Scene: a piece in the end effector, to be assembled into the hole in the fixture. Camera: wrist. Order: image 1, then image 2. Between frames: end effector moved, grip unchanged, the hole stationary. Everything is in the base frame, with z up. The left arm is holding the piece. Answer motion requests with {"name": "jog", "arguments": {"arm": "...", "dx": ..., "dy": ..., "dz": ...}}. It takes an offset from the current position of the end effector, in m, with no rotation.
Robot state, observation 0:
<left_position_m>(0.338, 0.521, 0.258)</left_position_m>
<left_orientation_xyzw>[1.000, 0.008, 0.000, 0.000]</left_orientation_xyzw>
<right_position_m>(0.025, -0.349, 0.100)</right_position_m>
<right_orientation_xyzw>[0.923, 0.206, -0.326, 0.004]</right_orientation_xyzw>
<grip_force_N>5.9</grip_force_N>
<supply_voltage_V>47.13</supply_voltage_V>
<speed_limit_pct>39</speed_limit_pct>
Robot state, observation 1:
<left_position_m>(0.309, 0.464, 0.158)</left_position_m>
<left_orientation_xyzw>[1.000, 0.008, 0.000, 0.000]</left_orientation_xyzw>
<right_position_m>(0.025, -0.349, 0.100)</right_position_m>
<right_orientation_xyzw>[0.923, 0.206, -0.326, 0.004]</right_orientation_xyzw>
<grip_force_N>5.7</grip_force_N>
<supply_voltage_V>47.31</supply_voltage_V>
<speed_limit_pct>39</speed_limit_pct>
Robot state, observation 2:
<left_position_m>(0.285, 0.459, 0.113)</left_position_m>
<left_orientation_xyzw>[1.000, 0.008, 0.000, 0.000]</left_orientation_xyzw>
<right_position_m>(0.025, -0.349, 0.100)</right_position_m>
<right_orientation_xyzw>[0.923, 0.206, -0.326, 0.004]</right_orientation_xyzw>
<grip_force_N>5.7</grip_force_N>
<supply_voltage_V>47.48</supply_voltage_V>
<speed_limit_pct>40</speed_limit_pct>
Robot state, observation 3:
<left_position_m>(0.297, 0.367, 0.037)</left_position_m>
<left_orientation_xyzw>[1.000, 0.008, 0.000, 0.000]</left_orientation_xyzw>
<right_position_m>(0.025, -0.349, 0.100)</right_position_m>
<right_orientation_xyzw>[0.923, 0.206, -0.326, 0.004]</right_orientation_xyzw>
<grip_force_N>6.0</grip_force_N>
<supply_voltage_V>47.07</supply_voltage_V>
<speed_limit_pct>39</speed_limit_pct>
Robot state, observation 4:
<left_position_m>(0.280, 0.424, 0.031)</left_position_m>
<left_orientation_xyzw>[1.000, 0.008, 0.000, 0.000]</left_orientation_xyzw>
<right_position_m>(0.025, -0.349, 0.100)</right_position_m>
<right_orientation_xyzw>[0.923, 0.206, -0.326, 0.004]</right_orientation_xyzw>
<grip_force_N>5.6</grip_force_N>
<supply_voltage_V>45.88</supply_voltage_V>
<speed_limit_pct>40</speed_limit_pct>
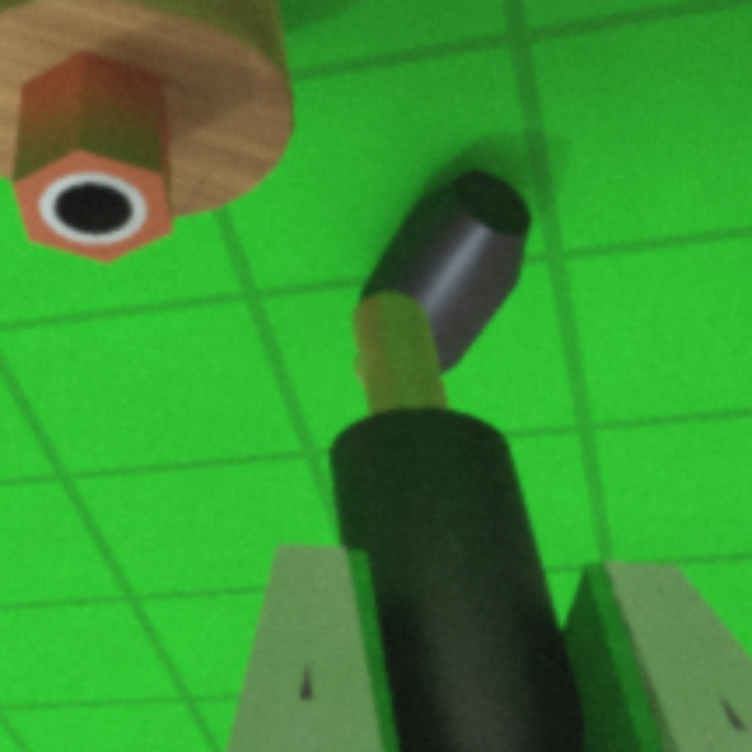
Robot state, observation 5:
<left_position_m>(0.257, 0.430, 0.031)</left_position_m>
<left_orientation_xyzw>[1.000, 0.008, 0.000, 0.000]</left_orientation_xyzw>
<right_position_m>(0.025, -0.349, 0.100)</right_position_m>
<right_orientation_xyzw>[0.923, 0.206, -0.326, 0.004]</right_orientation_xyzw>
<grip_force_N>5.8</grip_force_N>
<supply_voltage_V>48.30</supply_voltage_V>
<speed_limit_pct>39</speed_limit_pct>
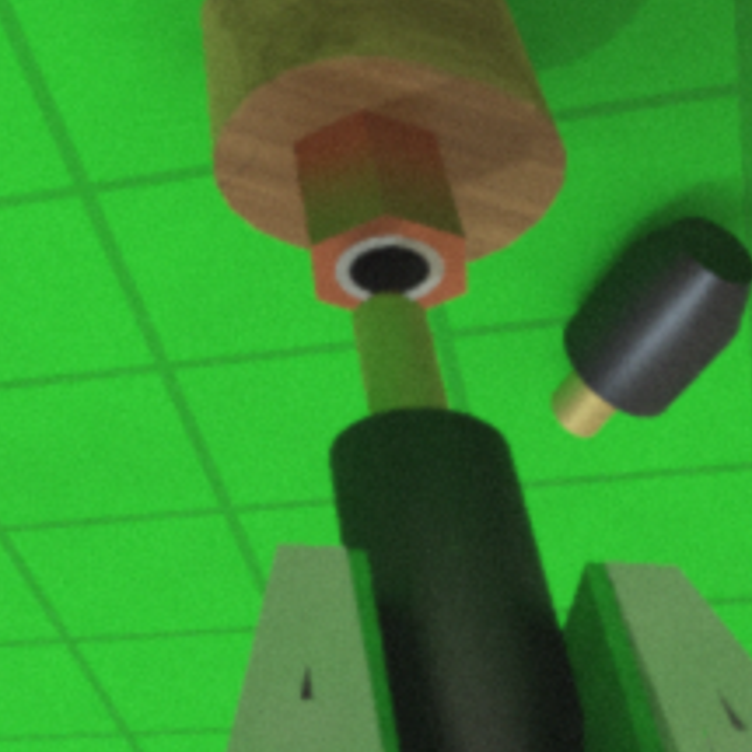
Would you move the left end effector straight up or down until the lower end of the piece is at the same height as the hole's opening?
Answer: {"name": "jog", "arguments": {"arm": "left", "dx": 0.000, "dy": 0.000, "dz": -0.003}}
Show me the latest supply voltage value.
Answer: 48.30 V
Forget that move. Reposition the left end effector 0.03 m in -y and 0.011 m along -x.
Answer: {"name": "jog", "arguments": {"arm": "left", "dx": -0.011, "dy": -0.030, "dz": 0.000}}
